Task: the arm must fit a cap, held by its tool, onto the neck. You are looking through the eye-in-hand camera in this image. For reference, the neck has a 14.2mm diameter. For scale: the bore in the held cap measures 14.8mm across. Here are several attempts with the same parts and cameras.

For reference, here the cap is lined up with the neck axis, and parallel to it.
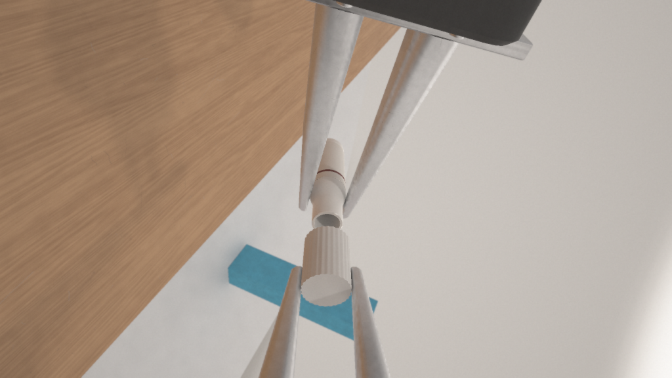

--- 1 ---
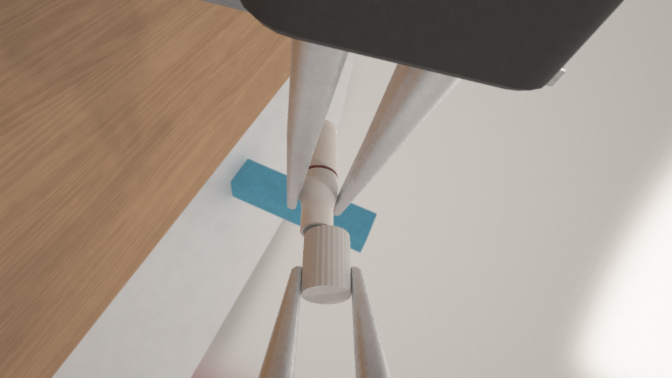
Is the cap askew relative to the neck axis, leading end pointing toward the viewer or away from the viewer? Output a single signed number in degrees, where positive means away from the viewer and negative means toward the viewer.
-2
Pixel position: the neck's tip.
[316, 232]
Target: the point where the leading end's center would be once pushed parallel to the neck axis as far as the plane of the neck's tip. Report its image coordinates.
[327, 231]

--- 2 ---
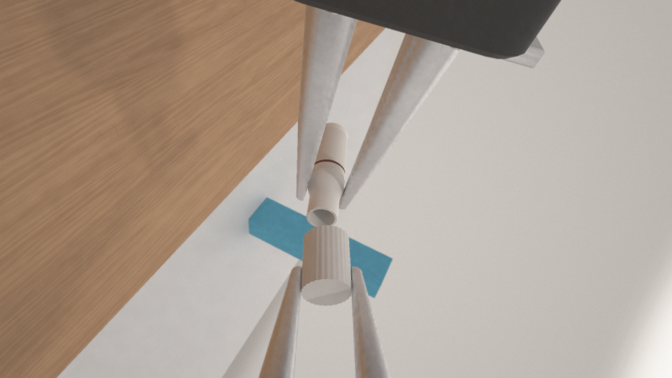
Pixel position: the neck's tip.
[322, 218]
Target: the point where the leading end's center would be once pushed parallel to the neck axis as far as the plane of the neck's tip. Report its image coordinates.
[328, 217]

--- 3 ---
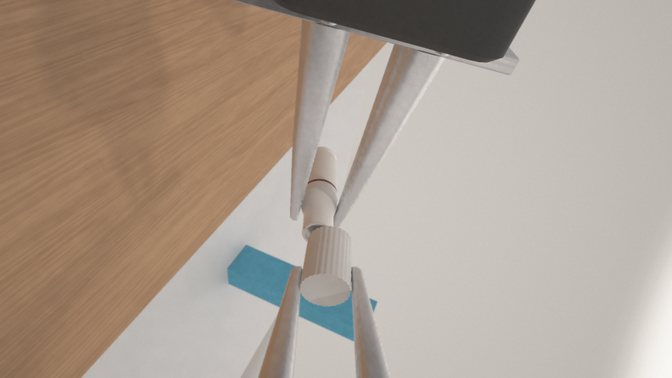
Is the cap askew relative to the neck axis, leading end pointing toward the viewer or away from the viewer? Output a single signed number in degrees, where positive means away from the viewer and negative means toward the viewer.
0
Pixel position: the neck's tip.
[317, 234]
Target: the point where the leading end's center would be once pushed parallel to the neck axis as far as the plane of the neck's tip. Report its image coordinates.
[330, 227]

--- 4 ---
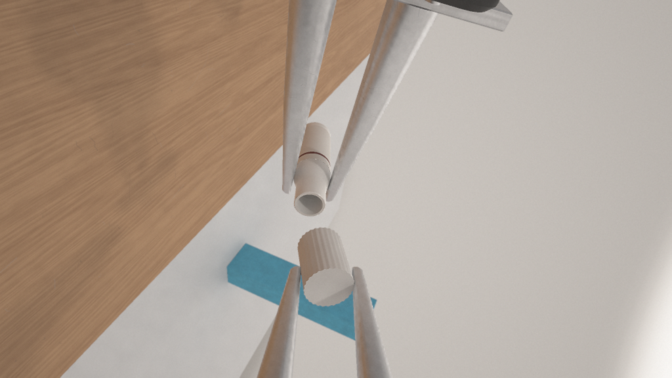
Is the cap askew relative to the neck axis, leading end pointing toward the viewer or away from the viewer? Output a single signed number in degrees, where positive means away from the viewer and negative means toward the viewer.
+8
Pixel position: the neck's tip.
[309, 204]
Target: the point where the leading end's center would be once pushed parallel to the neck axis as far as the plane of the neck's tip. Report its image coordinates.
[320, 221]

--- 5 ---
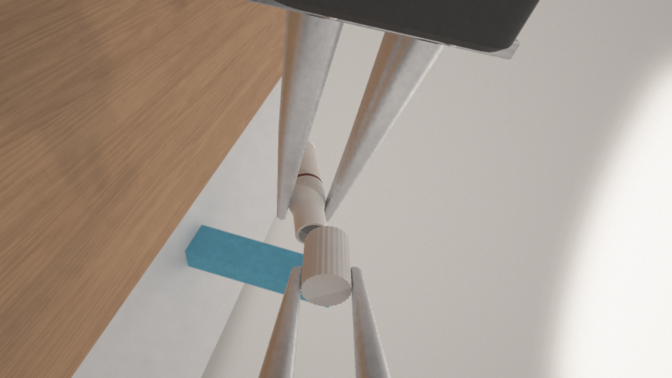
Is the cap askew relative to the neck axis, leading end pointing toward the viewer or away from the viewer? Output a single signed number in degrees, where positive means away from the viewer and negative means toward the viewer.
+6
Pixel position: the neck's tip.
[311, 234]
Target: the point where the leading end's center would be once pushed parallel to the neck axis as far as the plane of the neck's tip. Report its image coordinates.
[325, 234]

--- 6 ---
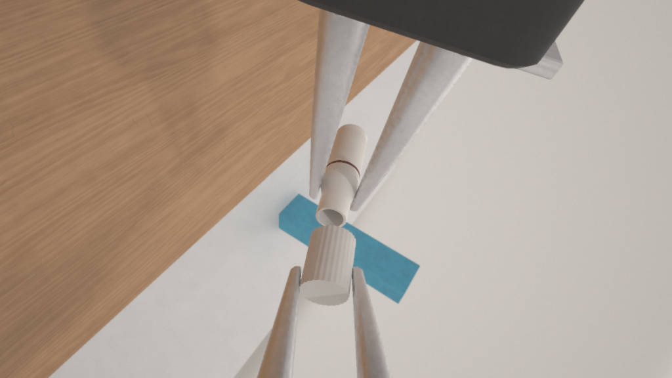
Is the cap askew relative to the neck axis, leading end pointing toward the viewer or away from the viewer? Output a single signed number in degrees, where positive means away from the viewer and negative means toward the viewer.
-2
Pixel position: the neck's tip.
[330, 218]
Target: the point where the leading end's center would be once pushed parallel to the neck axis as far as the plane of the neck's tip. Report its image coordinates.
[338, 216]

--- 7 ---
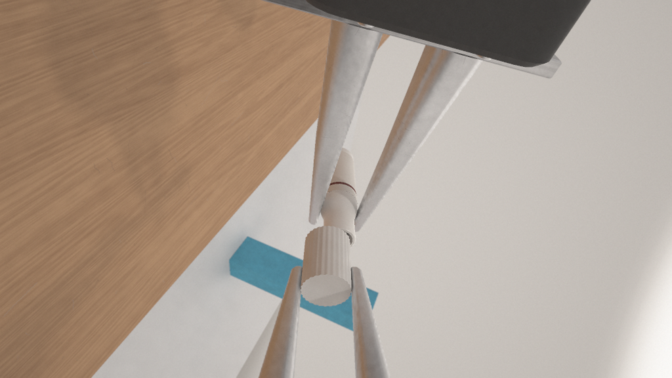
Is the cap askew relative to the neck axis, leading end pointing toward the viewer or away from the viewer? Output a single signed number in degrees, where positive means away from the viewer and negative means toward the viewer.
+1
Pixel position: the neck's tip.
[339, 240]
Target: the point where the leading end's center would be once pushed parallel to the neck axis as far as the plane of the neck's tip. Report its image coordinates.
[327, 235]
